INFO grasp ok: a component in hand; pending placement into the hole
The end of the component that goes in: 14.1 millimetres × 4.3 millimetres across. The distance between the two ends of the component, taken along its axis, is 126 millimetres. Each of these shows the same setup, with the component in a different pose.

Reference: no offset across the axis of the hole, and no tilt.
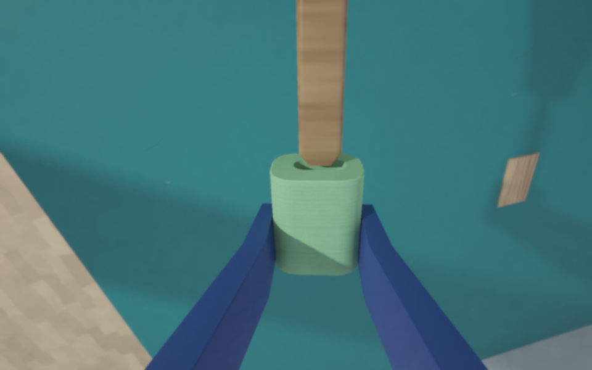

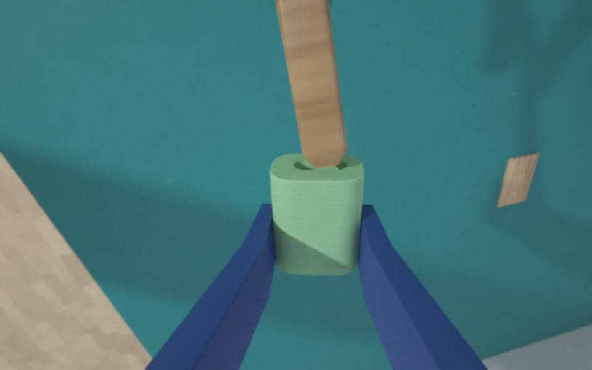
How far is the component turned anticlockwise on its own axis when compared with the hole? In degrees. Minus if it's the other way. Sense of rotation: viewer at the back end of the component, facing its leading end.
-3

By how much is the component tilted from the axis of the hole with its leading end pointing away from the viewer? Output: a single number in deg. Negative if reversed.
-6

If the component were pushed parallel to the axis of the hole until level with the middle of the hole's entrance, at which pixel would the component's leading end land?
x=326, y=172

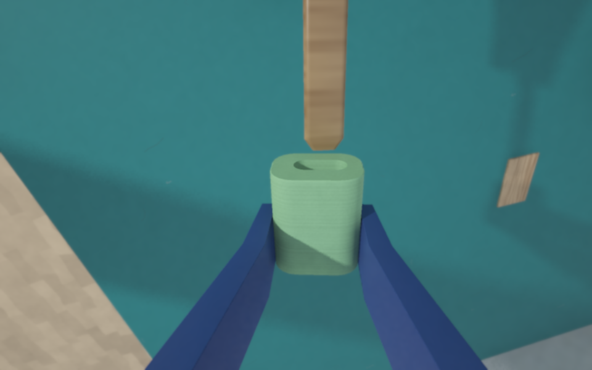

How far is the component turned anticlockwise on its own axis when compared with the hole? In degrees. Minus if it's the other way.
+9

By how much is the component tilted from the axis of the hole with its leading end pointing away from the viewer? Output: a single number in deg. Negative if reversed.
-5

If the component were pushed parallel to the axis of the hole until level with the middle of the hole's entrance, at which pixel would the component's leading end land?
x=323, y=153

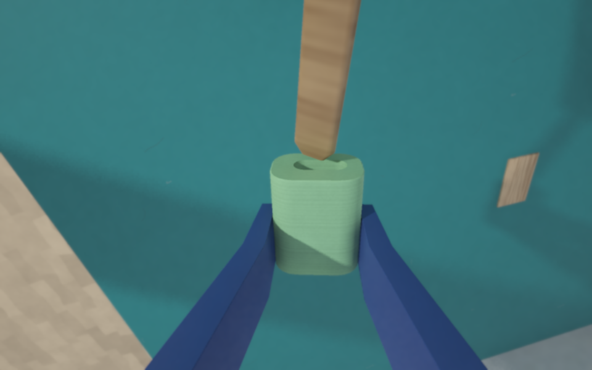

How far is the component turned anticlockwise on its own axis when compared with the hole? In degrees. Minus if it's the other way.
-23

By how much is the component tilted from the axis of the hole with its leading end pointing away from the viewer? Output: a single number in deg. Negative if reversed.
+17

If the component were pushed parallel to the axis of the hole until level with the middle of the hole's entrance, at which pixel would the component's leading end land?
x=313, y=164

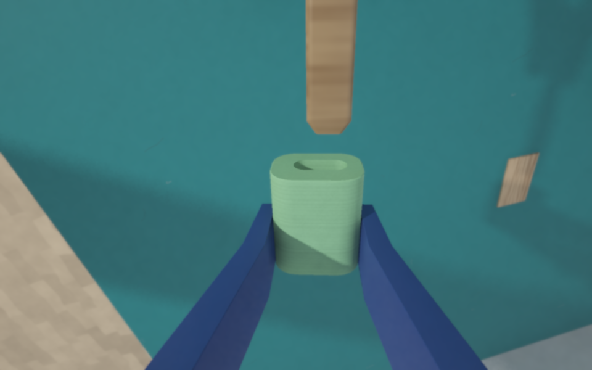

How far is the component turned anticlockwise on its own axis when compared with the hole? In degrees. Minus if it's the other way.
+1

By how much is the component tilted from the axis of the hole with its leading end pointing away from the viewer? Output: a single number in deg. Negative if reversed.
0

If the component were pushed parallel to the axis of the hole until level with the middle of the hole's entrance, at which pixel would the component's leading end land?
x=328, y=164

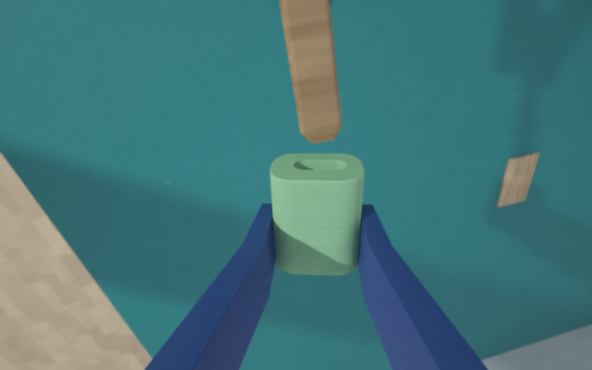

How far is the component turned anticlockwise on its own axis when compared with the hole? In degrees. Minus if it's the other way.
+10

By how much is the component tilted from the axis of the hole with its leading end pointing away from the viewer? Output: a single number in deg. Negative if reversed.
+1

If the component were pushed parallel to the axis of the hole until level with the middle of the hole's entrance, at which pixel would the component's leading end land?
x=322, y=160

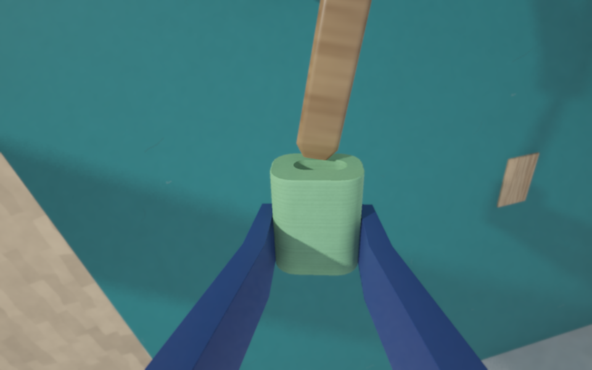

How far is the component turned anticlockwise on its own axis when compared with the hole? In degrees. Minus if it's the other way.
+3

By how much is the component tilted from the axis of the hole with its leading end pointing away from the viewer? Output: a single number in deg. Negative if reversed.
-1

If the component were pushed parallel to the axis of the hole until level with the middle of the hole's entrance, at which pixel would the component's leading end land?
x=315, y=162
